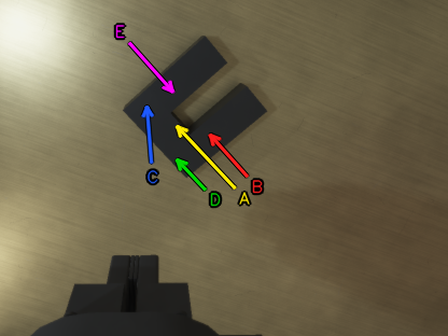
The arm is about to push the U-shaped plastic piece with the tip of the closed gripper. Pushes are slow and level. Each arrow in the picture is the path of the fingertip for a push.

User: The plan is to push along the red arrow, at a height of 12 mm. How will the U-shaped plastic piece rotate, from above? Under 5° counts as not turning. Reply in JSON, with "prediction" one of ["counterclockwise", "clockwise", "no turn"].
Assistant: {"prediction": "no turn"}
